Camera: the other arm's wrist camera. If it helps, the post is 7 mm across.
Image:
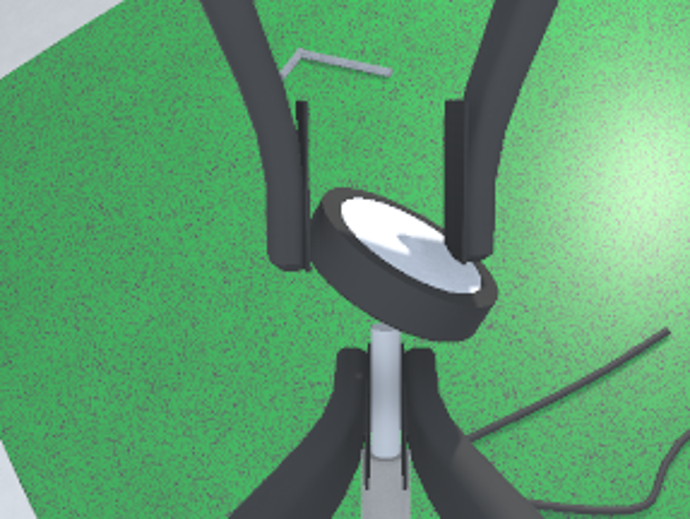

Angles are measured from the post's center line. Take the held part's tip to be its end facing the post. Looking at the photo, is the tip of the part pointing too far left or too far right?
It's pointing too far left.

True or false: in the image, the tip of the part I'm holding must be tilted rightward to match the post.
True

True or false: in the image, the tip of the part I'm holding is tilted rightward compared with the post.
False

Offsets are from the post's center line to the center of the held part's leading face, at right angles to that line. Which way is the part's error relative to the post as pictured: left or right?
Right

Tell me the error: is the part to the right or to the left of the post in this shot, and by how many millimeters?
To the right, 1.0 millimeters

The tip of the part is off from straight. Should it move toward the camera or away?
toward

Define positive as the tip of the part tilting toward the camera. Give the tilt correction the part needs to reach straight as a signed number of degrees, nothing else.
12

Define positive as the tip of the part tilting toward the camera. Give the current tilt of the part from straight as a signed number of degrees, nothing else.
-12
